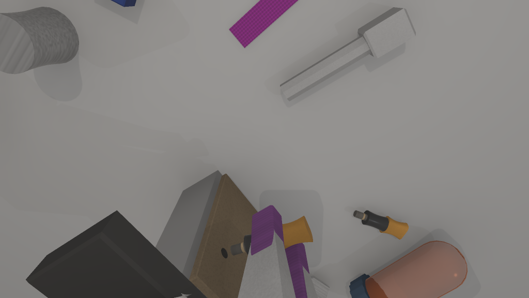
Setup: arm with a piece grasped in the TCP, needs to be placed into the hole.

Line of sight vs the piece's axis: 68°
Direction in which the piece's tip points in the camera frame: [-0.93, 0.32, 0.19]

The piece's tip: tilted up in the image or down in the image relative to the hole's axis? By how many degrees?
10° up

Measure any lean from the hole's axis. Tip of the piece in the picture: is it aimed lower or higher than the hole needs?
higher

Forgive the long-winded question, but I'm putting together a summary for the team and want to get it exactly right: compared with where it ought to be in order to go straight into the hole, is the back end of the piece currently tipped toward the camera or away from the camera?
Away

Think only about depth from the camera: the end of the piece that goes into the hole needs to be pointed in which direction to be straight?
Away from the camera
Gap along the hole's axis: 4.6 mm
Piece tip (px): [232, 250]
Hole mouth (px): [224, 253]
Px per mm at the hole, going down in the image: 2.4
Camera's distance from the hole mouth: 14.4 cm
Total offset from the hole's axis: 1.4 mm
